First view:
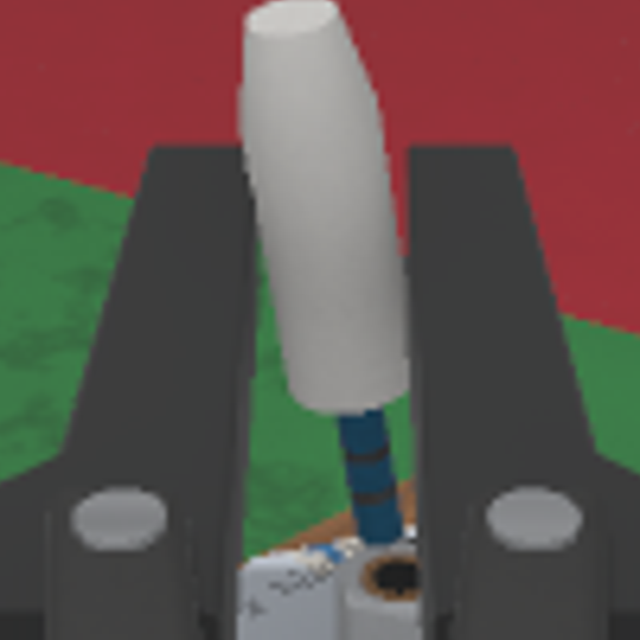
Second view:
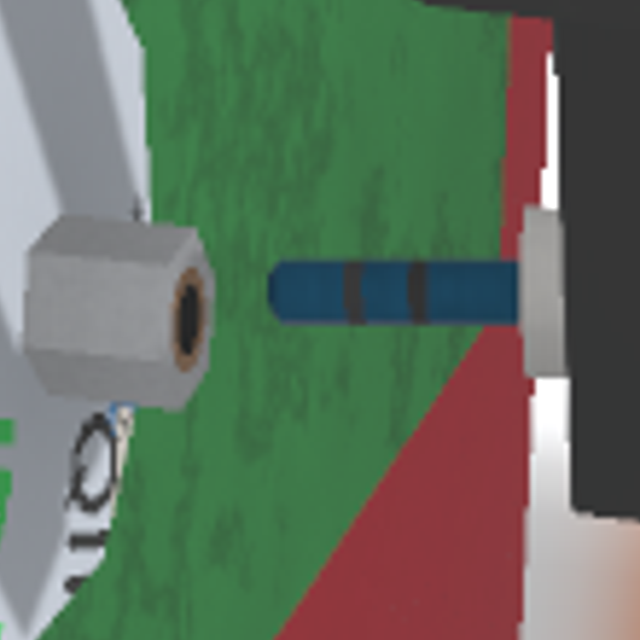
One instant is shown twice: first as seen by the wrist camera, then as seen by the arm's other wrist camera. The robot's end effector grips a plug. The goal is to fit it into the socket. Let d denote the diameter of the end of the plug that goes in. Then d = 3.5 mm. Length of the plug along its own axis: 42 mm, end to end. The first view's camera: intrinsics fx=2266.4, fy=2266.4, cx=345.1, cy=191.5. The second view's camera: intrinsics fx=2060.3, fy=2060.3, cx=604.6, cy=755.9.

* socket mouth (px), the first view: (399, 577)
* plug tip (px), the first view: (381, 538)
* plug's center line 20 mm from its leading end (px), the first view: (340, 302)
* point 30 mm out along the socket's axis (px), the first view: (401, 220)
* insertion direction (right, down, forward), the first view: [0.01, 0.88, 0.47]
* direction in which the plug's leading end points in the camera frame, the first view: [0.15, 0.87, 0.47]
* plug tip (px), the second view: (272, 291)
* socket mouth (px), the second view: (188, 319)
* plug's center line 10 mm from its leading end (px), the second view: (453, 292)
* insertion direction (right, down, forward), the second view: [-0.99, -0.13, 0.09]
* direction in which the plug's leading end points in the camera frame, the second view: [-1.00, -0.01, 0.03]
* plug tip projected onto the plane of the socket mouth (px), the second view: (189, 282)
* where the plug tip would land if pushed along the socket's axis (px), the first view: (381, 590)
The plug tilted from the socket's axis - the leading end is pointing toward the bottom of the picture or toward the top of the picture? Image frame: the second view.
down
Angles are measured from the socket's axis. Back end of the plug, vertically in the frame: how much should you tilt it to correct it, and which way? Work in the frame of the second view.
6.0°, down
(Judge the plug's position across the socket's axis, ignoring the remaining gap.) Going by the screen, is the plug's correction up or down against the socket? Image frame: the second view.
The correction is down on the screen.
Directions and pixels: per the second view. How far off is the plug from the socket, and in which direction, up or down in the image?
2.0 mm up
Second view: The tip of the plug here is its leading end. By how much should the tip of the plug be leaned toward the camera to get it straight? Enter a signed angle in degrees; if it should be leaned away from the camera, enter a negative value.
-5.2°
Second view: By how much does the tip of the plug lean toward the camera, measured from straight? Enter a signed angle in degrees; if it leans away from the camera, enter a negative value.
5.2°
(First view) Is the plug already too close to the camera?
Yes
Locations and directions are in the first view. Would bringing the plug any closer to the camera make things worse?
Yes
